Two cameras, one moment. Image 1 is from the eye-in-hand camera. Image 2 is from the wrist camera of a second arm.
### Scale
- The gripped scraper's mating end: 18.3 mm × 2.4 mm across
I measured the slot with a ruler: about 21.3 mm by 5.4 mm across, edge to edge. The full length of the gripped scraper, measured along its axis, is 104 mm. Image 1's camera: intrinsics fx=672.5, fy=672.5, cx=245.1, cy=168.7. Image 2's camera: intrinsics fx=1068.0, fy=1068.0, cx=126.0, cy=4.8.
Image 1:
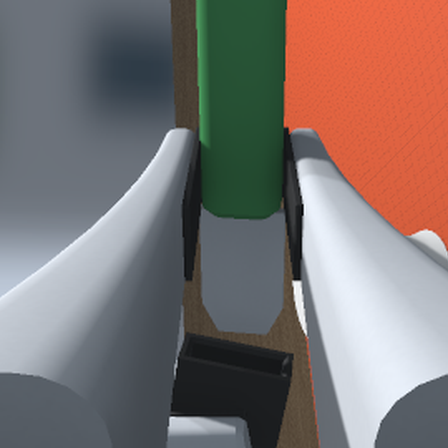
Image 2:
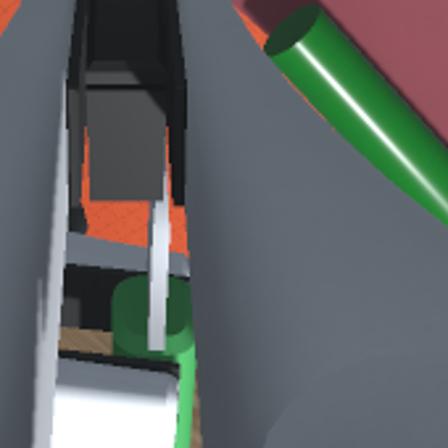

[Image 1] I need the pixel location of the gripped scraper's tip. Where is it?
(242, 331)

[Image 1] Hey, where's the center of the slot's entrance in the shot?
(237, 355)

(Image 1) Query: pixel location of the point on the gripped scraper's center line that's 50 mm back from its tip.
(242, 127)

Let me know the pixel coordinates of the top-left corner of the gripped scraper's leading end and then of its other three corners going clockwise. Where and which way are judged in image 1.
(219, 327), (267, 331), (266, 334), (218, 331)

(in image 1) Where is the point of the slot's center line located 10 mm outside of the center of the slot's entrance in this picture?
(243, 319)

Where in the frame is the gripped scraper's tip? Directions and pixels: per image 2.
(161, 145)

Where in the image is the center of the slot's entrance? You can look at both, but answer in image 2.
(126, 130)

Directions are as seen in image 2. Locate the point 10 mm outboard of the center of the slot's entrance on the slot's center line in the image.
(126, 178)

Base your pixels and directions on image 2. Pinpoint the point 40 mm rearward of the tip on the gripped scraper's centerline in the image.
(153, 341)

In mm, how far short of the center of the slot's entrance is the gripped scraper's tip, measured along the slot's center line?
3.2 mm

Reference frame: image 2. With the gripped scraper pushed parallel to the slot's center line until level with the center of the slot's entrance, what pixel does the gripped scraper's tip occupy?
(161, 129)

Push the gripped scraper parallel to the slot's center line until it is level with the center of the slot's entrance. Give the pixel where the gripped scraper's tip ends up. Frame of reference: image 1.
(240, 342)

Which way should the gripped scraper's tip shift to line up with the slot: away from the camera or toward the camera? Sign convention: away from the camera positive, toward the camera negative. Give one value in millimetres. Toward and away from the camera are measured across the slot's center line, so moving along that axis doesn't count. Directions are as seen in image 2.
-0.3

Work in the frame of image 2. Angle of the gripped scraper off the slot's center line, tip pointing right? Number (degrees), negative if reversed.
+1

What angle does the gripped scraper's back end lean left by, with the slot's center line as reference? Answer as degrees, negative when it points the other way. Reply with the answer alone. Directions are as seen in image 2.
+1

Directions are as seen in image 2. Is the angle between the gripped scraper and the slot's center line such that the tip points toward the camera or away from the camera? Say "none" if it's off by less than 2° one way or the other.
Away

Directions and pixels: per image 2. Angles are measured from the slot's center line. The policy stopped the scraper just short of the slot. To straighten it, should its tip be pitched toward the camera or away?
Its tip should be pitched toward the camera.

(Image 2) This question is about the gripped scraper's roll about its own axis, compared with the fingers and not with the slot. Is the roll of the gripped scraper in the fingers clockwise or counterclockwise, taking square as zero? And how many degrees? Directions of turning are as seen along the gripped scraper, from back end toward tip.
Clockwise, 7°
